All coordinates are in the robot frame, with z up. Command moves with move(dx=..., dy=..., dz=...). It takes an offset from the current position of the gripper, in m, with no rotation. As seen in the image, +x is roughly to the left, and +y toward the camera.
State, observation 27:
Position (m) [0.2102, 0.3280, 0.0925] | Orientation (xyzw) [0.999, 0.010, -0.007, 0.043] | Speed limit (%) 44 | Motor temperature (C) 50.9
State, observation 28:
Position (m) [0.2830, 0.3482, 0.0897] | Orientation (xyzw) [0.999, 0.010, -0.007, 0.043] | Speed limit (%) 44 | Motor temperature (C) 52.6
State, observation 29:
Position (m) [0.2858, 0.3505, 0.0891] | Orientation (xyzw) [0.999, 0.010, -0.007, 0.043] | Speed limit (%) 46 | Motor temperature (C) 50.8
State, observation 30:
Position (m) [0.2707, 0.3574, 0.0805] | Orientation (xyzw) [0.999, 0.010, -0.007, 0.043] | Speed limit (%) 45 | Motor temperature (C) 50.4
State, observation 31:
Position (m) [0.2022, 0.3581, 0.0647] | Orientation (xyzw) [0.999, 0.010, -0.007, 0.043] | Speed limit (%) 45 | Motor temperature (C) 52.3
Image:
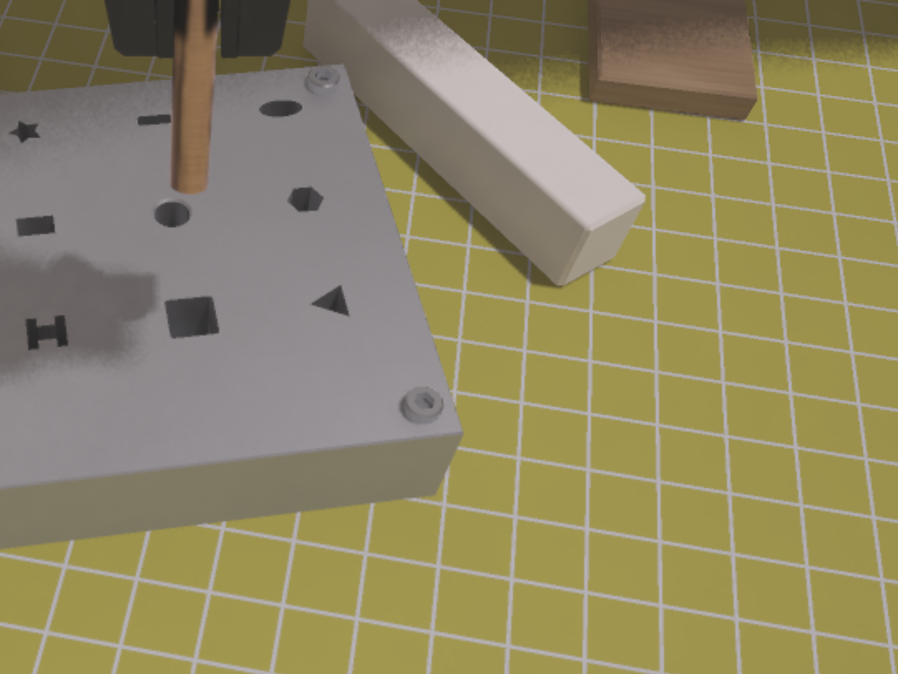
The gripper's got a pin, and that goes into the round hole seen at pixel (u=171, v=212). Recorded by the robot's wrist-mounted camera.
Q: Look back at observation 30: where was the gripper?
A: [0.2707, 0.3574, 0.0805]
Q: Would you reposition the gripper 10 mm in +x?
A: move(dx=0.0100, dy=0.0000, dz=0.0000)
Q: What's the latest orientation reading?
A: [0.999, 0.010, -0.007, 0.043]
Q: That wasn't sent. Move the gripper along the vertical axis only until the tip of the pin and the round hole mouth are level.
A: move(dx=0.0000, dy=0.0000, dz=-0.0264)
